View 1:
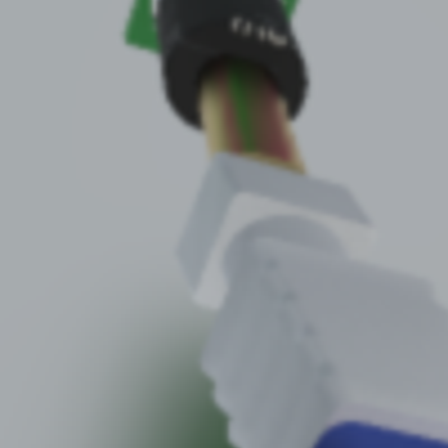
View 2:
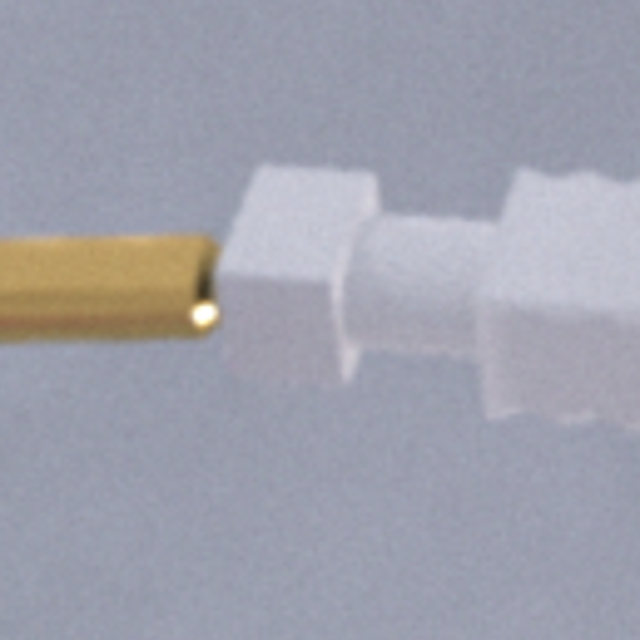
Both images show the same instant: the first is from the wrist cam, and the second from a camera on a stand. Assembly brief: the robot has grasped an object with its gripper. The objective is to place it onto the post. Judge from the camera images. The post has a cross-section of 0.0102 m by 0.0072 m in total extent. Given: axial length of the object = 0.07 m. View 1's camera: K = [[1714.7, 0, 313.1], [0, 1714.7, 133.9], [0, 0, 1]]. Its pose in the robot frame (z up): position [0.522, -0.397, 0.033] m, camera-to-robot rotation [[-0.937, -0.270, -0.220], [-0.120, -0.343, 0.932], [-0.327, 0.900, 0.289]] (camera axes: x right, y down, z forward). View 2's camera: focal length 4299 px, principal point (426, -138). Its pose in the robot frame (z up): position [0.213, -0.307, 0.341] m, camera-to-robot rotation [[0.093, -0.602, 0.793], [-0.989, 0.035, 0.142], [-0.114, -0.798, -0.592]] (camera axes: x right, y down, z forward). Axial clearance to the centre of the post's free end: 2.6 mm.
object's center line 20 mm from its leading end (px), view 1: (311, 311)
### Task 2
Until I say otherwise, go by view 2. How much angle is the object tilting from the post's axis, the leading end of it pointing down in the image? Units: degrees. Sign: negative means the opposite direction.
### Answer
-6
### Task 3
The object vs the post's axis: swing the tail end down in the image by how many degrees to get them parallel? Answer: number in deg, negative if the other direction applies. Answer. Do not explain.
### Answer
-6
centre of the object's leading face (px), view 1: (262, 221)
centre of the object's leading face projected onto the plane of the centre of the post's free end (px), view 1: (260, 212)
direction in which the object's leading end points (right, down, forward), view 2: [-0.97, -0.06, 0.24]
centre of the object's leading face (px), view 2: (244, 270)
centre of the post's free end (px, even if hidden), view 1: (263, 192)
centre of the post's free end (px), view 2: (219, 286)
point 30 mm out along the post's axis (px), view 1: (296, 322)
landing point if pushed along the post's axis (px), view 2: (215, 270)
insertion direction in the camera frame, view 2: [-0.99, 0.04, 0.14]
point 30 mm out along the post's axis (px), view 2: (560, 279)
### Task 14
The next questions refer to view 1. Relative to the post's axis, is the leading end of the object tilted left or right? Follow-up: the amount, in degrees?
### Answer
7° left
